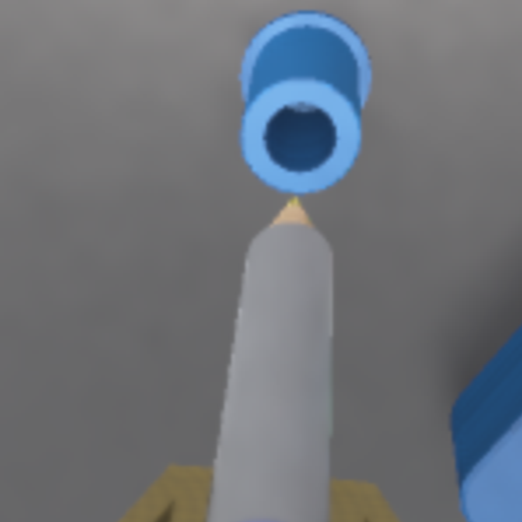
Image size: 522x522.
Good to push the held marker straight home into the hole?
Yes. It's lined up and straight, so push it straight in.
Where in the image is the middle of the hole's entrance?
(300, 137)
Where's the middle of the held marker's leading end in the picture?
(294, 201)
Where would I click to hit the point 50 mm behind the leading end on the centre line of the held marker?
(282, 351)
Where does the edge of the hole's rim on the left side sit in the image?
(263, 135)
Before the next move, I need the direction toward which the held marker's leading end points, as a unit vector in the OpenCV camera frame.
[0.15, -0.44, 0.89]
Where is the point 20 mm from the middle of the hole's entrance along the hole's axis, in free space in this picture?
(296, 179)
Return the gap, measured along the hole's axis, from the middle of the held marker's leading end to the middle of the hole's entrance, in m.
0.0297 m
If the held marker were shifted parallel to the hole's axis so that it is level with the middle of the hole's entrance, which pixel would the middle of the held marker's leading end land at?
(300, 137)
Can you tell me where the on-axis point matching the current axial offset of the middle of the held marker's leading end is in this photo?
(294, 201)
